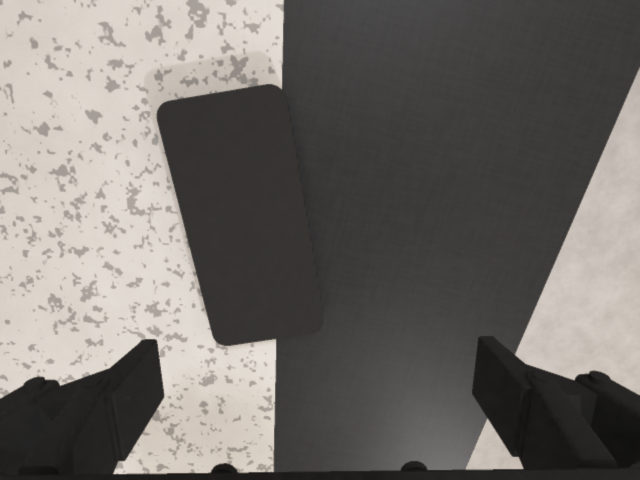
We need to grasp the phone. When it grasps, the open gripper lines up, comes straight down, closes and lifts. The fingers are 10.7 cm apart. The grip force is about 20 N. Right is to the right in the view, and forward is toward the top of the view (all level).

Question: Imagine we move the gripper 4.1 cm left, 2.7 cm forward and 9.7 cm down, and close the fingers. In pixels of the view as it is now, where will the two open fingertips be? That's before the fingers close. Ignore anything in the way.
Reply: (156, 229) and (338, 228)

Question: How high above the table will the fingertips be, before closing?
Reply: 0.5 cm

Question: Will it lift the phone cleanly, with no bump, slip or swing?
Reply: Yes.

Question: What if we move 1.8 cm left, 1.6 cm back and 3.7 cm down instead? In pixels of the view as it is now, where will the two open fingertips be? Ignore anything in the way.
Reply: (160, 350) and (396, 348)

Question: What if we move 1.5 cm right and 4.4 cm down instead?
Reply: (234, 311) and (466, 309)

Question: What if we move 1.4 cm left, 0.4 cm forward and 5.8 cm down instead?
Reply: (181, 291) and (397, 289)

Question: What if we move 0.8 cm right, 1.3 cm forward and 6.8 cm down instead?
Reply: (231, 268) and (436, 266)
